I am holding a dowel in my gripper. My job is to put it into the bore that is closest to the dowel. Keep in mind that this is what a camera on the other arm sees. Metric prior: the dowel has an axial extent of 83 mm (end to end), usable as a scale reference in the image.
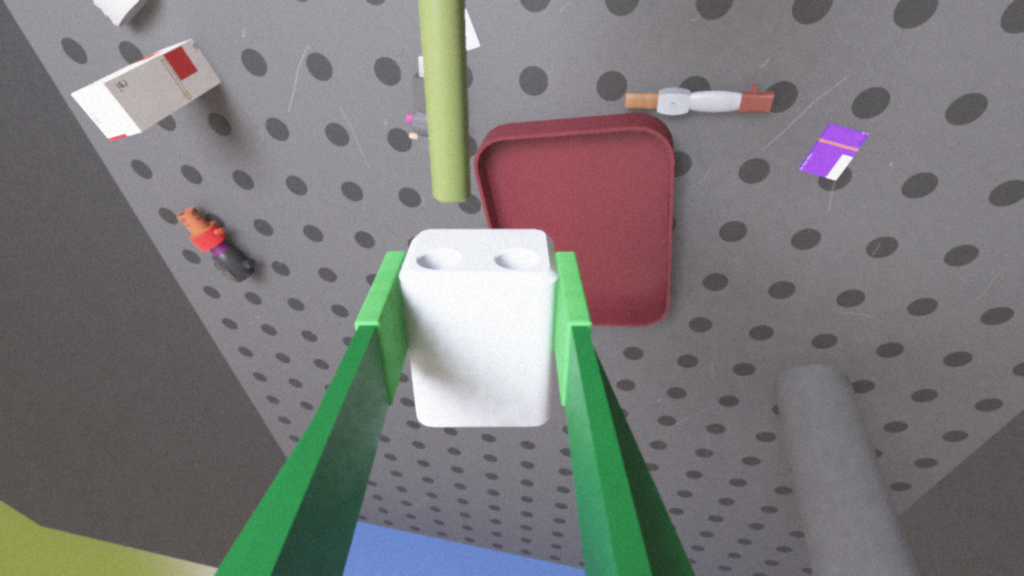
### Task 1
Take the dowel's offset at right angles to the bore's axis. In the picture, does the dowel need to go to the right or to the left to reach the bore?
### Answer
It needs to go to the left.
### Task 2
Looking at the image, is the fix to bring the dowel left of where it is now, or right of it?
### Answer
The fix is to bring it left.
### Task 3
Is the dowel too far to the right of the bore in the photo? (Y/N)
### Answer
Y
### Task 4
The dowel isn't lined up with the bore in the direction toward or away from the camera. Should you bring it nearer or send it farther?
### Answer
Farther
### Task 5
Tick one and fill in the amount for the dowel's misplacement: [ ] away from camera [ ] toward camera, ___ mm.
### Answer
Toward camera, 2 mm
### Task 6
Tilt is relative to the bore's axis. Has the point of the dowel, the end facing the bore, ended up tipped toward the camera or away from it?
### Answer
Away from it
